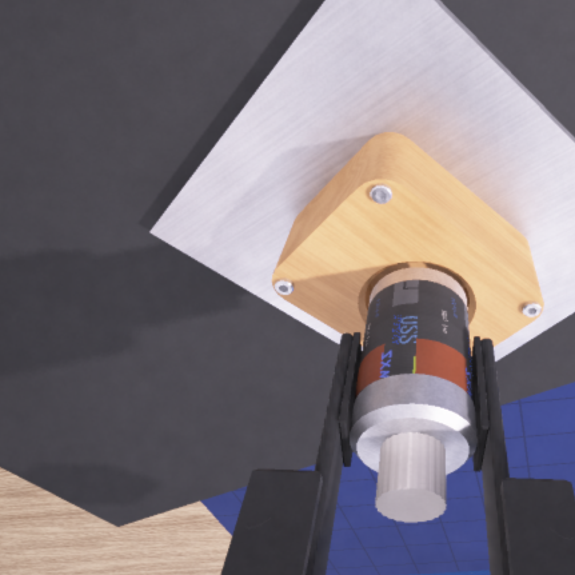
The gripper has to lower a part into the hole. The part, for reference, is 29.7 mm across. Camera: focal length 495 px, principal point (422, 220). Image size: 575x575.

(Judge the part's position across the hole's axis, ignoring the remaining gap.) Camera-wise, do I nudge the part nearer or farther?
farther
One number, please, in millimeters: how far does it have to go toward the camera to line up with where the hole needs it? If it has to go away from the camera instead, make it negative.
-4.1 mm
